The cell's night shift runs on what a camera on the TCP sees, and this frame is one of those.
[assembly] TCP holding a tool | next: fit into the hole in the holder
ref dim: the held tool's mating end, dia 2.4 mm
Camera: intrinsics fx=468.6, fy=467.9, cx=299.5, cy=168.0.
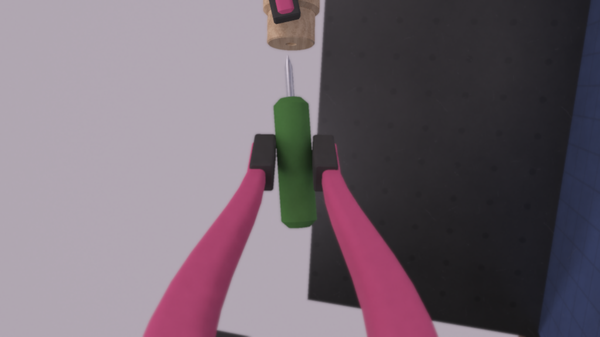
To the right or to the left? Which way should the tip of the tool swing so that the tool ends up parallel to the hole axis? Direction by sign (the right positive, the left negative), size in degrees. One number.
+5
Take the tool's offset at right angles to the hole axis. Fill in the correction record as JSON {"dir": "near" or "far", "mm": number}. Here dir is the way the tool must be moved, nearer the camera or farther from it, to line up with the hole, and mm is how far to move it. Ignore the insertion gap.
{"dir": "far", "mm": 19.2}
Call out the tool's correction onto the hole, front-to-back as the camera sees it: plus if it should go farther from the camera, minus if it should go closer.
+19.2 mm
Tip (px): [287, 54]
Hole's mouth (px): [290, 44]
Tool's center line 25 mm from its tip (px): [293, 139]
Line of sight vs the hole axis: 74 degrees
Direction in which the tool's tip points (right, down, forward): [-0.07, -1.00, 0.02]
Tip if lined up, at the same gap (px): [290, 70]
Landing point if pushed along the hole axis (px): [287, 25]
